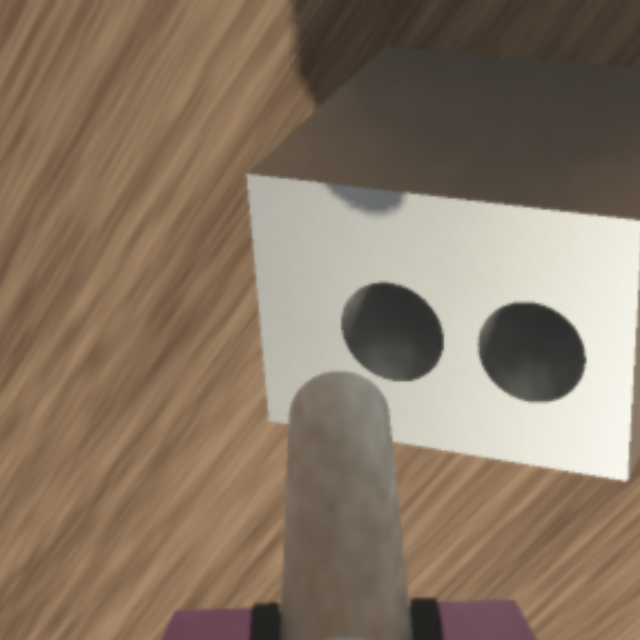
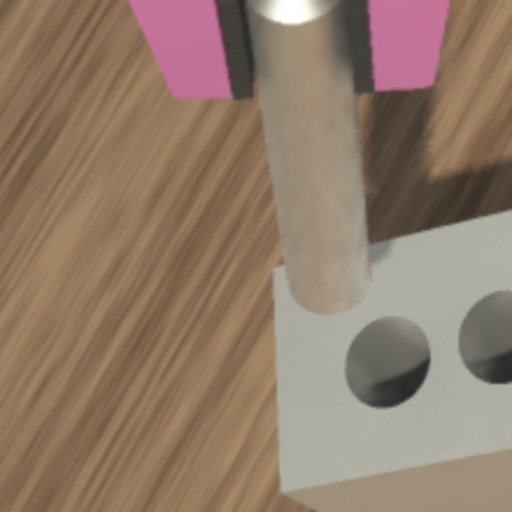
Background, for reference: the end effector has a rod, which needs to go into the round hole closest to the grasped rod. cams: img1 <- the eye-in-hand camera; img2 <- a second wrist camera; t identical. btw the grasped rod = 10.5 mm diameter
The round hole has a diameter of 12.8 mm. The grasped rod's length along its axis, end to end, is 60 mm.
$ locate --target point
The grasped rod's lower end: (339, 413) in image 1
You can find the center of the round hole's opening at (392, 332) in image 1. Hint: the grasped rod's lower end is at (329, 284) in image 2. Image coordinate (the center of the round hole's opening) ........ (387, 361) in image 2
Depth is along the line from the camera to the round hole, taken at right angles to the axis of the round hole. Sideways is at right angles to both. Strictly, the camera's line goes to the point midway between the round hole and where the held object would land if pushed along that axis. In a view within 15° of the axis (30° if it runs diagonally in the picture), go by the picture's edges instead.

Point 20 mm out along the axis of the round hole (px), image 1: (326, 416)
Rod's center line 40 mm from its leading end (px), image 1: (344, 587)
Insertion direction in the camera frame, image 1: [0.35, -0.57, 0.74]
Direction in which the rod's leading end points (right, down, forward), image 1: [-0.04, -0.46, 0.89]
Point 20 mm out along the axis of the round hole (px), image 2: (321, 316)
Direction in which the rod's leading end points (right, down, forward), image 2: [0.05, 0.66, 0.75]
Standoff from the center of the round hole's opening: 23.1 mm
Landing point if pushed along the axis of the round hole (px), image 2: (404, 339)
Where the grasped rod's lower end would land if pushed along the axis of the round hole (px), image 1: (414, 315)
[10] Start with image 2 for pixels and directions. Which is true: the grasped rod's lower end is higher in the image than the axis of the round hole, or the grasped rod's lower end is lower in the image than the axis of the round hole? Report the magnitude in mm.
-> Higher, 3.9 mm
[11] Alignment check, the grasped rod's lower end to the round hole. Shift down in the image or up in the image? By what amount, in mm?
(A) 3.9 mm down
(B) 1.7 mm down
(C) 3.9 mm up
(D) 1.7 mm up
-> A
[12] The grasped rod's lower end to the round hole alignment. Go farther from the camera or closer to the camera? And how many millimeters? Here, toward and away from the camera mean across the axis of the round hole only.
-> Farther, 0.3 mm
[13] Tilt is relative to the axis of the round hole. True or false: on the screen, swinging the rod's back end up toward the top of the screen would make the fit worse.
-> True
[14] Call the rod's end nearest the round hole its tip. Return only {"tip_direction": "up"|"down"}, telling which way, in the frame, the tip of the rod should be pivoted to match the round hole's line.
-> {"tip_direction": "up"}
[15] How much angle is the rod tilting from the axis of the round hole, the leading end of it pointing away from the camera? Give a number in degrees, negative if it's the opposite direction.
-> +11
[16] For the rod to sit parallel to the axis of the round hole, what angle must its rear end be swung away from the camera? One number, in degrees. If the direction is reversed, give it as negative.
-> +11
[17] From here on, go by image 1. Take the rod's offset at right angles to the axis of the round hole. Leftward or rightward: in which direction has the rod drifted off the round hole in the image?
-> Rightward
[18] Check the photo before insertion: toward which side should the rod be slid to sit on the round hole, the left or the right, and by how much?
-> The left, 0.8 mm
